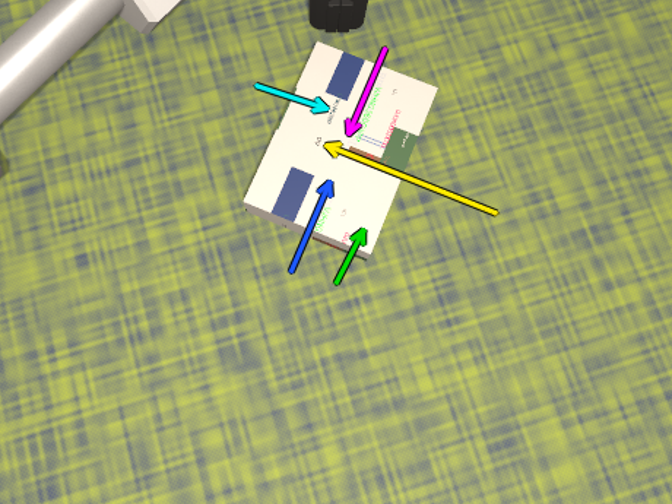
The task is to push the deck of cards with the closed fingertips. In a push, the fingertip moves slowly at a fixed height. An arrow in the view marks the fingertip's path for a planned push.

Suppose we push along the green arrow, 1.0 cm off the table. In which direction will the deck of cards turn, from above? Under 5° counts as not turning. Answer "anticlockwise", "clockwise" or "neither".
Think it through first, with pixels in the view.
The push goes from (336, 282) to (363, 230).
In the view, it goes mostly up.
The center of mass is at (341, 150).
The push's line passes right of the center of mass.
Pushing up, right of the center of mass, turns it counterclockwise.
Answer: anticlockwise
